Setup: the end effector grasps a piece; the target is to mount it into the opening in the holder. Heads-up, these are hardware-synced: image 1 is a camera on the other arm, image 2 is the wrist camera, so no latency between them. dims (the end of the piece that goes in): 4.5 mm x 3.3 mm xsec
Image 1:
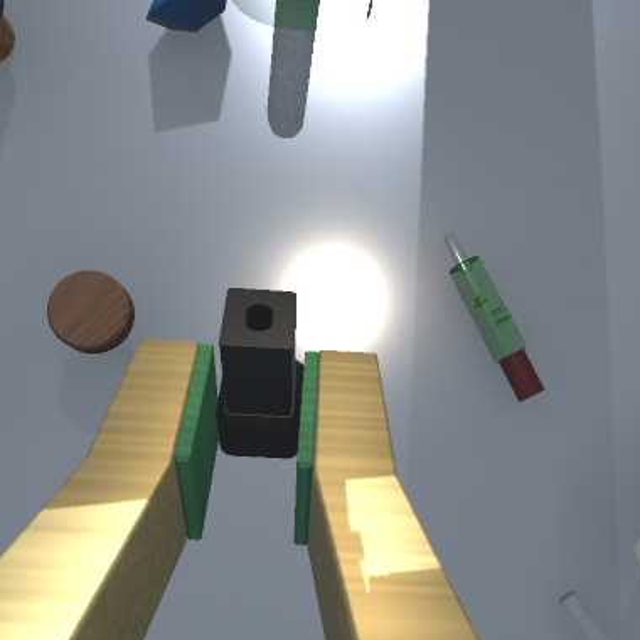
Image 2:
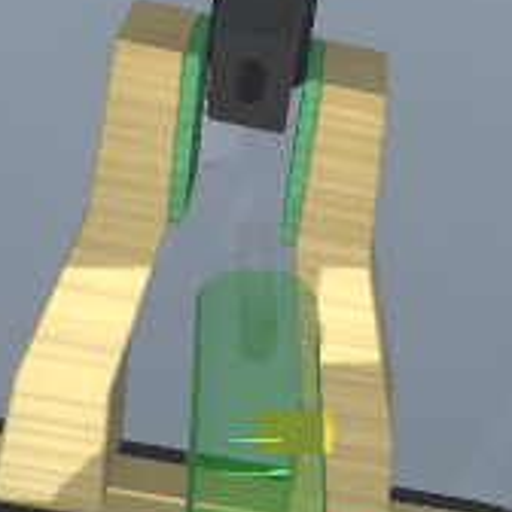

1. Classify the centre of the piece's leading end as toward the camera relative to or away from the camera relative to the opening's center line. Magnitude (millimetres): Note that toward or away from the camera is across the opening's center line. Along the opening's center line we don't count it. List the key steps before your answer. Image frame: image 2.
Image 2: tip at (257, 233), opening at (250, 81)
Image 1: tip at (284, 125), opening at (259, 317)
Let g be the gap along the axis, d the offset away from image 2's camera, and s the offset to the right in image 2
s ≈ 3.4 mm
In image 2 it looks 13.3 mm out along the axis: 0.4 g + 0.92 d - 0.02 s = 13.3
In image 1 it looks 18.2 mm out along the axis: 0.7 g - 0.7 d - 0.11 s = 18.2
Solving: g = 28.6 mm, d = 2.1 mm
Answer: Away, 2.1 mm
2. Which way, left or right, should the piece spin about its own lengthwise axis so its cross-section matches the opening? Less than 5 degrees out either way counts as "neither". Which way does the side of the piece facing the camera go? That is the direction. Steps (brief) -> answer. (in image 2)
Across its tip, its midline runs from (244, 233) to (270, 233)
Matched to the opening, that would run from (244, 231) to (270, 235)
So it's rolled about 9° left
Answer: Right
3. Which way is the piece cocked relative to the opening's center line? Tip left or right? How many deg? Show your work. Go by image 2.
Tip at (257, 233)
30 mm back along its center line: (257, 451)
If it were straight, that would be at (228, 415)
The difference has a component of 35.6 px right
At about 11.82 px/mm, that's 35.6 / 11.82 = 3.0 mm
Its tail end leans asin(3.0 / 30) = 6° that way, so its tip points left
Answer: Left, 6 degrees
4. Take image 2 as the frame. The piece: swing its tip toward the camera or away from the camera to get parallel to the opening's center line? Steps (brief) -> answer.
Tip at (257, 233)
30 mm back along its center line: (257, 451)
If it were straight, that would be at (228, 415)
The difference has a component of 32.1 px away from the camera
At about 9.38 px/mm, that's 32.1 / 9.38 = 3.4 mm
Its tail end leans asin(3.4 / 30) = 7° that way, so its tip points toward the camera
Answer: Away
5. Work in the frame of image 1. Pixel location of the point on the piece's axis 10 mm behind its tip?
(295, 24)
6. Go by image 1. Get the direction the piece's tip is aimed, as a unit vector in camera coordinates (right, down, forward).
[-0.17, 0.48, 0.86]
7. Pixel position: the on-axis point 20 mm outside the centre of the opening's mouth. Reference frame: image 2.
(234, 165)
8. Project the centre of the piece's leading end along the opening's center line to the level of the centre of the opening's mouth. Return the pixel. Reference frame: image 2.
(277, 107)
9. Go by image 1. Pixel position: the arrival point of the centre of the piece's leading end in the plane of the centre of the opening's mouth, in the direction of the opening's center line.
(283, 331)
